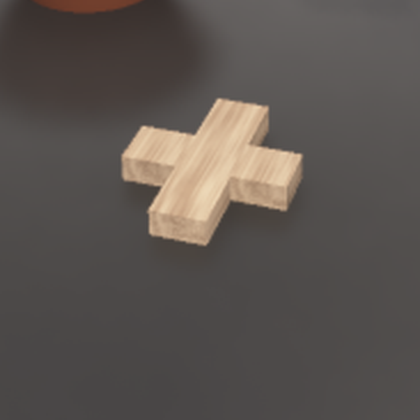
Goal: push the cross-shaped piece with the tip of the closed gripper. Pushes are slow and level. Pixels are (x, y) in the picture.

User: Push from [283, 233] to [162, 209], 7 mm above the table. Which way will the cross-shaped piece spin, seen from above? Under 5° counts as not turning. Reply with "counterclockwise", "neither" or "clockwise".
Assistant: clockwise
